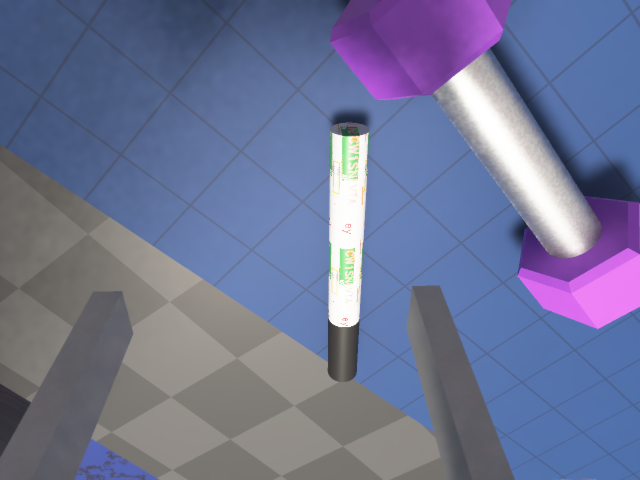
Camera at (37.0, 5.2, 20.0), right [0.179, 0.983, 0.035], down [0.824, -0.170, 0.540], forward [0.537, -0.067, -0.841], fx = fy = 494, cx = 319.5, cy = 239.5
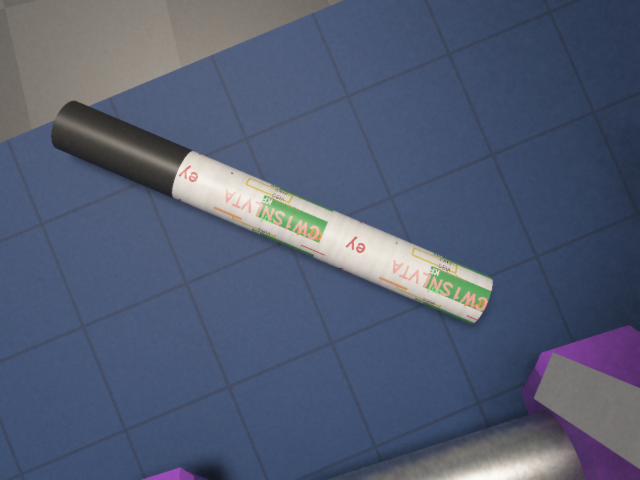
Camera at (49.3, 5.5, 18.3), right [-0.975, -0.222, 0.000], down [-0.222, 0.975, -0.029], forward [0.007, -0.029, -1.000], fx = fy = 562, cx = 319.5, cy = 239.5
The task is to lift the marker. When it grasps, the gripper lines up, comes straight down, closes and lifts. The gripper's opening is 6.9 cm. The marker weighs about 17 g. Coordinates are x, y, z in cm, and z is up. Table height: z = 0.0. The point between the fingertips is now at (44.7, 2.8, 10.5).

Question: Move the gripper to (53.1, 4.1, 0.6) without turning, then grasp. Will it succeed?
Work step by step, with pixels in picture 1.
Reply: Open fingertips: (274, 301) and (409, 298)
Their height above the table: 0.6 cm
Way in: clear.
The fingers overlap it by 1.0 cm from their tips.
Width at the pads: 1.5 cm
Once gripped, the pads press on it head-on.
Weight: about 17 g
Center of mass: (345, 269), 2.0 cm horizontally from the middle of where it's gripped
The pads can hold that.
Answer: Yes
